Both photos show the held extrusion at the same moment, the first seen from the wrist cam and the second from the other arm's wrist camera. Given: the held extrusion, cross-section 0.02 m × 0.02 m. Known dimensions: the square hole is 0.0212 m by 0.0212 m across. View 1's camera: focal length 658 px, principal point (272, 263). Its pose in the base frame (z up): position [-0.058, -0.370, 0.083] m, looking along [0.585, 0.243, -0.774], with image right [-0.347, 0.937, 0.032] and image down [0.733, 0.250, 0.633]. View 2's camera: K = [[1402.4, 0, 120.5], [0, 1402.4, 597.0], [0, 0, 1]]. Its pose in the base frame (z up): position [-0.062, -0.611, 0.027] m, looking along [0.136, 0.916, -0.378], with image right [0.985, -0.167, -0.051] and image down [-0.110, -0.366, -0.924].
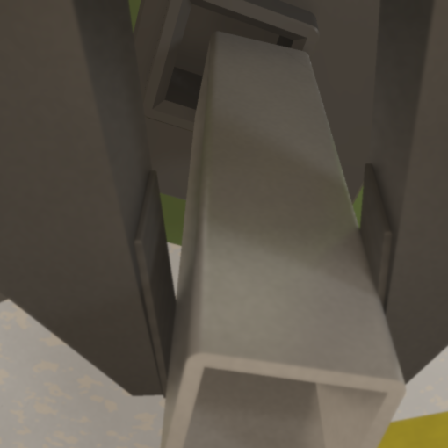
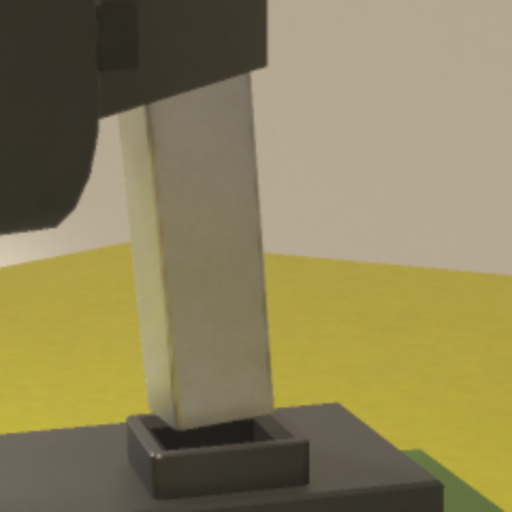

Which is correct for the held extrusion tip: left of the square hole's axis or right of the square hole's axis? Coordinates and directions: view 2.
Left

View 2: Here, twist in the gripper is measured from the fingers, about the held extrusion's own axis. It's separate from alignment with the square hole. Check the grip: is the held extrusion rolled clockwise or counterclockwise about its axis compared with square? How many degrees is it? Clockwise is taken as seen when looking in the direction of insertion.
Clockwise, 15°

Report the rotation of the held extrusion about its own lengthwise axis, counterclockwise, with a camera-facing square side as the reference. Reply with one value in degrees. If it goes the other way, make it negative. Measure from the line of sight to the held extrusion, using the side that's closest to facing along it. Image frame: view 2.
+18

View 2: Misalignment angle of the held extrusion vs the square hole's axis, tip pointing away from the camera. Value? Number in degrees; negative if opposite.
+1

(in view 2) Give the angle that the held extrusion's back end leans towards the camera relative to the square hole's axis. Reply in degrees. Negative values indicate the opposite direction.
+1

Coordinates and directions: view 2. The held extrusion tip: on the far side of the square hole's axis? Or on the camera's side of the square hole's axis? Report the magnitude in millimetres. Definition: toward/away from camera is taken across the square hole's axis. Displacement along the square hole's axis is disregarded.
Far side, 5.2 mm

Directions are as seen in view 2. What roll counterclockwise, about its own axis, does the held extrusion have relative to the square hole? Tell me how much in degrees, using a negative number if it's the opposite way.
+6

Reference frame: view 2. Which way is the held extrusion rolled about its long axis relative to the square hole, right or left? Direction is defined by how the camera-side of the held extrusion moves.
Right

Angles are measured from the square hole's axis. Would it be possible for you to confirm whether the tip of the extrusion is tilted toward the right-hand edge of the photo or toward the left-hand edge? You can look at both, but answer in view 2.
It is tilted toward the right-hand edge.

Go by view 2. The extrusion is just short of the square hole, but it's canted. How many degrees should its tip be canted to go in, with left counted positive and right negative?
+3°
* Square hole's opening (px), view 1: (227, 74)
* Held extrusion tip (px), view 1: (250, 89)
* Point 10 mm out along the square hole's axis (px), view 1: (226, 96)
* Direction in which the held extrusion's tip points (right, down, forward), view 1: [-0.05, -0.59, 0.81]
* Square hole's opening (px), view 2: (213, 427)
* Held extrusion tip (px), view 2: (210, 409)
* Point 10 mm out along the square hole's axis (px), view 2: (212, 376)
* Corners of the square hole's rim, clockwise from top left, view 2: (149, 418), (253, 408), (282, 436), (171, 447)
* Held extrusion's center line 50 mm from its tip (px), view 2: (186, 142)
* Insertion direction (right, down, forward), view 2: [0.05, 0.92, 0.38]
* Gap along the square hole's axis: 2.1 mm
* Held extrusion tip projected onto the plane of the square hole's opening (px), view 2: (210, 420)
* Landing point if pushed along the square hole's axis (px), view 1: (250, 85)

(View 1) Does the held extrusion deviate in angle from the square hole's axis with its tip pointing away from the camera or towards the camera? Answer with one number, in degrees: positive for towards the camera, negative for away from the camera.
-3

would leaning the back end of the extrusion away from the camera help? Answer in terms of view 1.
yes
